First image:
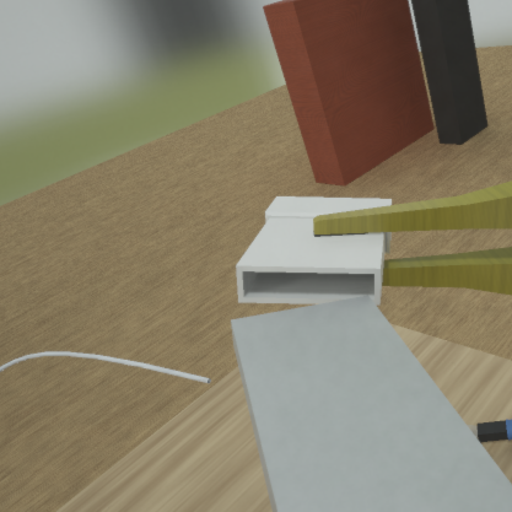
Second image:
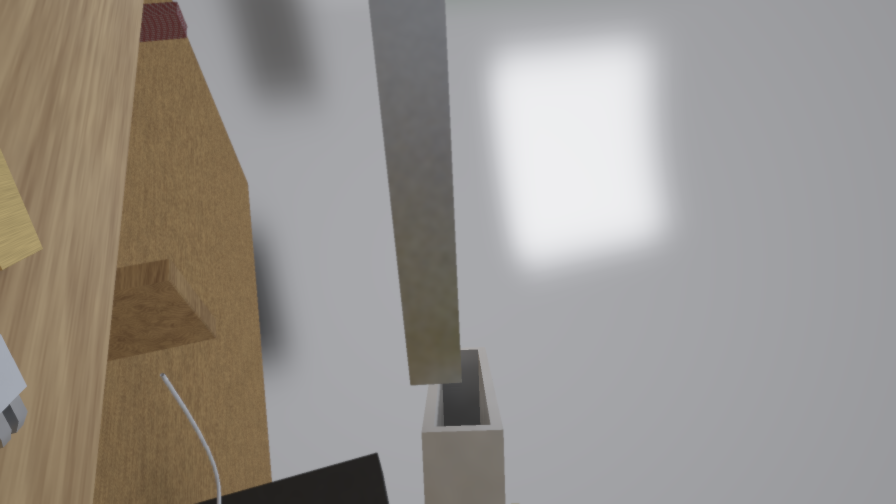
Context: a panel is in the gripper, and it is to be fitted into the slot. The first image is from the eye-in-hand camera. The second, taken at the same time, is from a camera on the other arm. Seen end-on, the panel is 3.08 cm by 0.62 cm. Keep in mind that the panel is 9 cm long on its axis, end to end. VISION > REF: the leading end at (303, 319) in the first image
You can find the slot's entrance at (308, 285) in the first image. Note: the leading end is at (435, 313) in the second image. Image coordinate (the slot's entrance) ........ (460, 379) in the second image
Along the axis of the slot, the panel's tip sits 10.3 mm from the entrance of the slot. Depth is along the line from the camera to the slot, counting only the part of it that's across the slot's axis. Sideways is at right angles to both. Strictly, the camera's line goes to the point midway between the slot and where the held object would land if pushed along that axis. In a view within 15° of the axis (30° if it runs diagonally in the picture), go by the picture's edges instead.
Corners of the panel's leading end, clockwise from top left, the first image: (230, 319), (368, 294), (368, 318), (233, 345)
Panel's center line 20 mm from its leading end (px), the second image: (426, 185)
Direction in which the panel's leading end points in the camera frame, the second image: [0.04, 0.88, 0.46]
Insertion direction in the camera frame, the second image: [0.04, 0.99, 0.10]
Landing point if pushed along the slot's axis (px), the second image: (437, 381)
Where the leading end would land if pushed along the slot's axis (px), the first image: (310, 298)
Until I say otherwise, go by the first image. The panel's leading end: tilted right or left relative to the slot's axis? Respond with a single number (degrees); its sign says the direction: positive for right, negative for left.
-21
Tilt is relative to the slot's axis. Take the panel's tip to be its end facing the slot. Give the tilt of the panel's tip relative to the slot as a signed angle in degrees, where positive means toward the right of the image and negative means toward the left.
-21°
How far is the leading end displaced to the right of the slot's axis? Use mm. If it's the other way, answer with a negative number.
1
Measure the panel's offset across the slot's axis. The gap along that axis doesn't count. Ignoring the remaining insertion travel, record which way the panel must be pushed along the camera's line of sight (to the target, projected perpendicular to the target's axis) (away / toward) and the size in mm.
Toward, 3 mm
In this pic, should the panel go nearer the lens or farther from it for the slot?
Nearer
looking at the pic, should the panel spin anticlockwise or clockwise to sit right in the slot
clockwise
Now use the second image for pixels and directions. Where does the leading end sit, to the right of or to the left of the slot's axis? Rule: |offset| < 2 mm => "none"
Left
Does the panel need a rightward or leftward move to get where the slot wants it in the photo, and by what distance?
Rightward, 3 mm
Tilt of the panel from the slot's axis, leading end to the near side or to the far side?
Far side
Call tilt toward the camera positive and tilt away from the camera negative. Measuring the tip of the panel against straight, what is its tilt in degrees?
-22°
